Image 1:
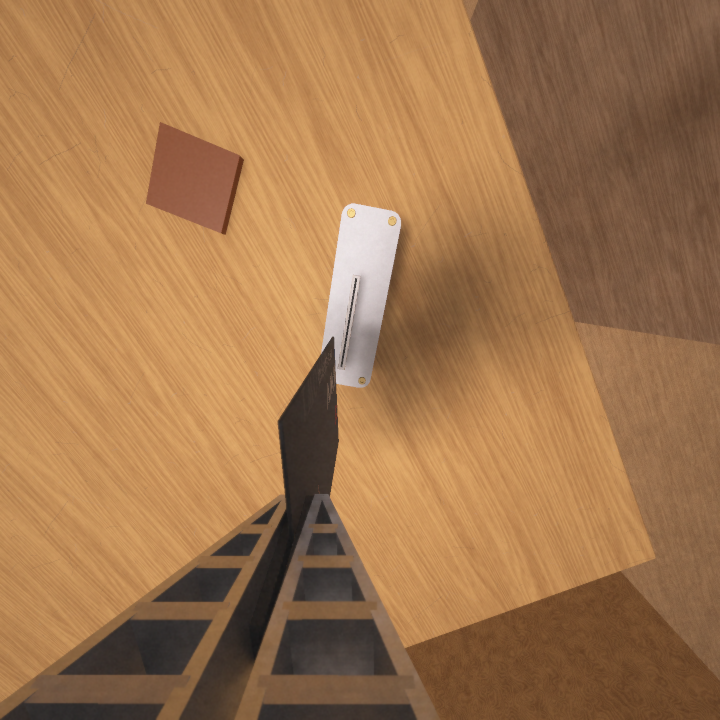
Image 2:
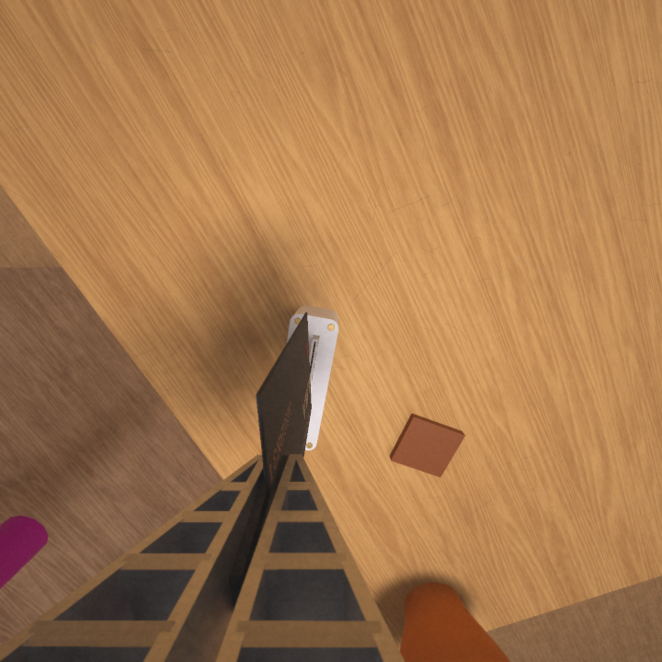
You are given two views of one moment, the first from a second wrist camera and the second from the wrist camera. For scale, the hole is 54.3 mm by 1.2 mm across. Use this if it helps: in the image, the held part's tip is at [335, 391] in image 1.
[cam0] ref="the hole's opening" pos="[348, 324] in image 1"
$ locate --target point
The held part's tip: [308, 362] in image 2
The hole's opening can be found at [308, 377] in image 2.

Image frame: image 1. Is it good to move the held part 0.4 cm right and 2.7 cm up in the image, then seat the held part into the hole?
No. Turn the held part 11 degrees clockwise, as seen from its back end. Then make that move, and guide it straight in.
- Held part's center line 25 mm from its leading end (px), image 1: [329, 413]
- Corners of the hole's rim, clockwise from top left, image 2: [314, 342], [315, 343], [304, 410], [302, 409]
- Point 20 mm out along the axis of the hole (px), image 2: [306, 391]
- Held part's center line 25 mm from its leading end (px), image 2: [303, 383]
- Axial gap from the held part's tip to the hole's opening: 4.1 cm
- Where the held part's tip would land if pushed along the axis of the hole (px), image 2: [314, 340]
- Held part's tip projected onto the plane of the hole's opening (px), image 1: [341, 368]
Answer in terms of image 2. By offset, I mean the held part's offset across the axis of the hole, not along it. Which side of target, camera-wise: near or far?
Near.
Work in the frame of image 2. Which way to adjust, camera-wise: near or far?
Far.
